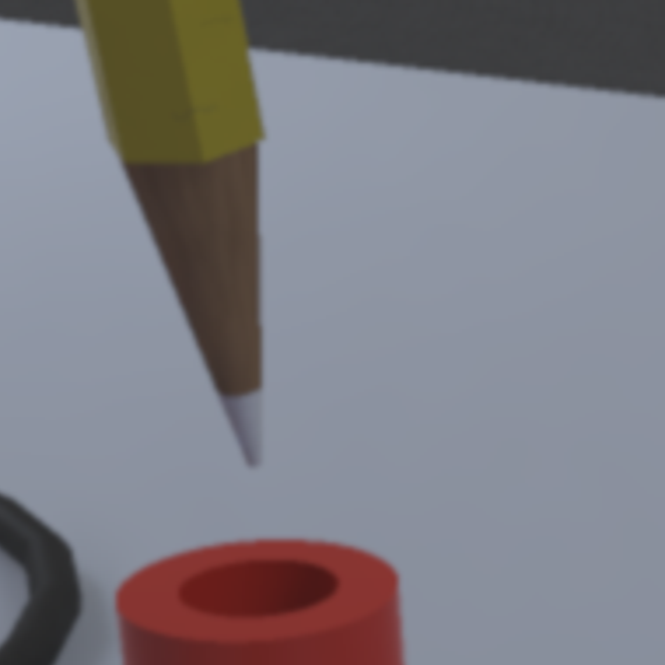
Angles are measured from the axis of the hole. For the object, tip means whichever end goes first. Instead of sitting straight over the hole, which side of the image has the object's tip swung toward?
Right
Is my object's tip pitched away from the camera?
Yes.
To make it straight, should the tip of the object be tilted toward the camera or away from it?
The tip should be tilted 5.4° toward the camera.
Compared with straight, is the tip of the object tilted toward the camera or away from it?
The tip is tilted 5.4° away from the camera.
